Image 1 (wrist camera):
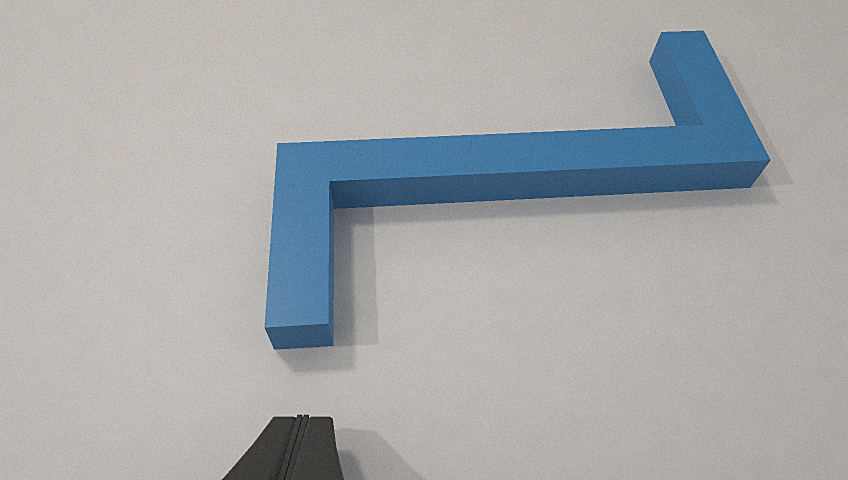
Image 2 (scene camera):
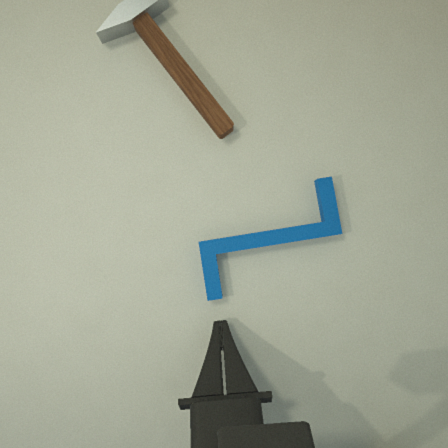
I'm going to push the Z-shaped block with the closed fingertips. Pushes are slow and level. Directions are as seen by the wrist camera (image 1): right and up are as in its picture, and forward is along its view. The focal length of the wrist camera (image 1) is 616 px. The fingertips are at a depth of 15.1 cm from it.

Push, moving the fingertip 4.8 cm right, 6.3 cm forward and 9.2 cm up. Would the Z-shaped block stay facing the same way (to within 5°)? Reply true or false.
false

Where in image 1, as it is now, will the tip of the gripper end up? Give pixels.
(477, 109)

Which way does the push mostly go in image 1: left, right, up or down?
up

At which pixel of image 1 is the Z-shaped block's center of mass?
(521, 166)

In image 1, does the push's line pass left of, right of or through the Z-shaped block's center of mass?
Left of it

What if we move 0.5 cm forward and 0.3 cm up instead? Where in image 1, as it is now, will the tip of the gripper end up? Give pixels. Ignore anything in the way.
(308, 410)
